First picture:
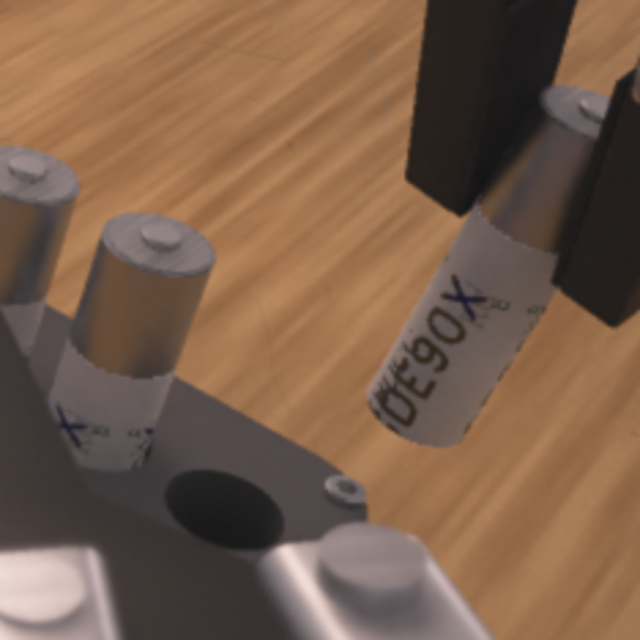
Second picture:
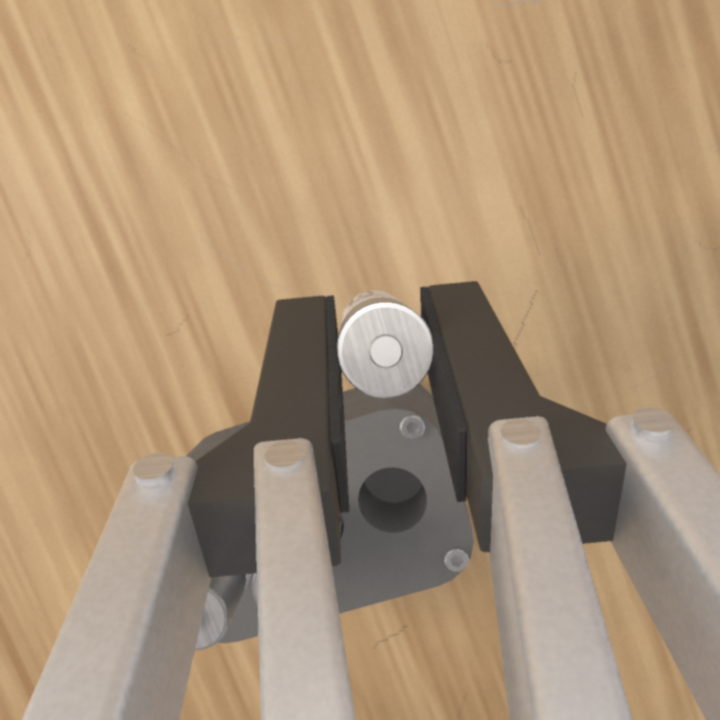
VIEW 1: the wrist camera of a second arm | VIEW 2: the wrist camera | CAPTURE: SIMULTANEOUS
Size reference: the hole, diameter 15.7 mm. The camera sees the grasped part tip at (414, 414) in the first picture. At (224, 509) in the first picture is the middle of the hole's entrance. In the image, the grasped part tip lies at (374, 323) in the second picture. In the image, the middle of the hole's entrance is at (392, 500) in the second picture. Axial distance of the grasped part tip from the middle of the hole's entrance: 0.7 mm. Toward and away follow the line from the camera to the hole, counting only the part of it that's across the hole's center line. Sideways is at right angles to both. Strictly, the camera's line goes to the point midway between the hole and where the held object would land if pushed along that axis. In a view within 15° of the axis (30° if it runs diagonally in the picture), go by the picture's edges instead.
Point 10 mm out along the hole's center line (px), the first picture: (248, 450)
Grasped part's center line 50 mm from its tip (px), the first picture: (597, 115)
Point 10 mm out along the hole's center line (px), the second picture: (391, 517)
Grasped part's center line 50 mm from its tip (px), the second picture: (385, 350)
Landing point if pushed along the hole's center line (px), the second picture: (374, 323)
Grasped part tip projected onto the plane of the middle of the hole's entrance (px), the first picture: (412, 418)
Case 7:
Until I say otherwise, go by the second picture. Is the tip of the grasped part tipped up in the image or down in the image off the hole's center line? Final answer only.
Down
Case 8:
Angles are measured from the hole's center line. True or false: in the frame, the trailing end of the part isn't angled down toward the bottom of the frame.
True
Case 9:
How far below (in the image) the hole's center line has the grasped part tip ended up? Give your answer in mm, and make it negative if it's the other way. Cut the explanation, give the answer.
-40.4
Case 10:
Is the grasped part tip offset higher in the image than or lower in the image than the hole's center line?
Higher
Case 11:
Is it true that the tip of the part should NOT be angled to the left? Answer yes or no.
yes
